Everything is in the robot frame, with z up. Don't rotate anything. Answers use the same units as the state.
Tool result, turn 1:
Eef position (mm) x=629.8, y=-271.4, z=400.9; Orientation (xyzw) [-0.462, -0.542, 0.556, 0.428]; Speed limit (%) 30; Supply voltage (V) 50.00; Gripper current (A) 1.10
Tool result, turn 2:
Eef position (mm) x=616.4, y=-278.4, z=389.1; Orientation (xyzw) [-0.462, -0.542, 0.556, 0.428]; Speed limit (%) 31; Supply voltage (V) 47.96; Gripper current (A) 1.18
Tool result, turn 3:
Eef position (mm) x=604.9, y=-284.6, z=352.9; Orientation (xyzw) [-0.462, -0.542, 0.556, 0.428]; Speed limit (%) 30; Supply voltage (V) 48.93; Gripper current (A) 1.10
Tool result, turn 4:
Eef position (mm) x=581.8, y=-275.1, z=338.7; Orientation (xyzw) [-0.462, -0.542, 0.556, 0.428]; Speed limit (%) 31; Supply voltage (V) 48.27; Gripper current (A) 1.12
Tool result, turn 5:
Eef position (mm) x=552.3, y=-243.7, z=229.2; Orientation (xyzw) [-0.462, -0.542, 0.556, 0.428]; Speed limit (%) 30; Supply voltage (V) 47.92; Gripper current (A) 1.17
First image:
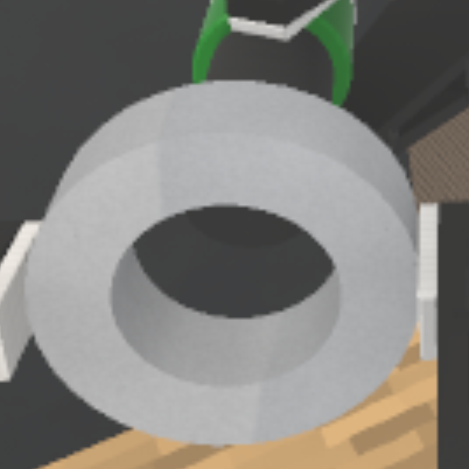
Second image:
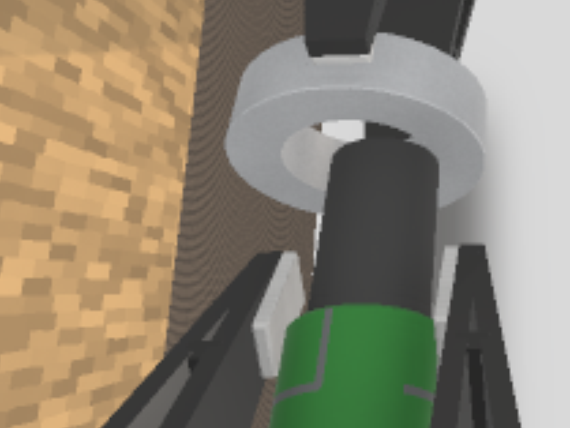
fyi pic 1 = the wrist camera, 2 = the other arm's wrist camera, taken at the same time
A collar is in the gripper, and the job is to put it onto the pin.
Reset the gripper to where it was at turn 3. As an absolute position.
x=604.9, y=-284.6, z=352.9
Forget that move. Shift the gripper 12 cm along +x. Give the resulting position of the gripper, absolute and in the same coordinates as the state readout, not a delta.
x=672.3, y=-243.7, z=229.2
